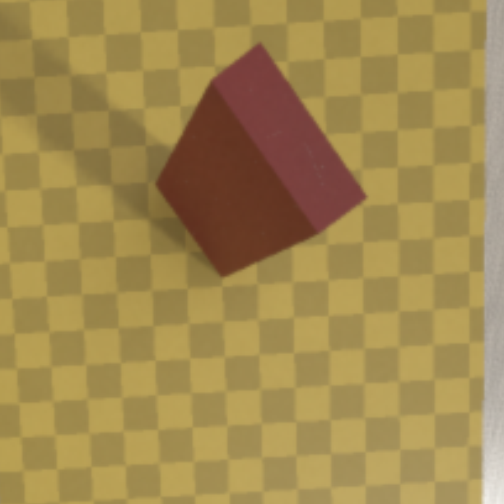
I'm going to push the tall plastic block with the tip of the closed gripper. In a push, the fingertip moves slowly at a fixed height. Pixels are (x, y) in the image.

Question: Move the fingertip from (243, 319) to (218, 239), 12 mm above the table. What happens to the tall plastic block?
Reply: It slides along with almost no turn.
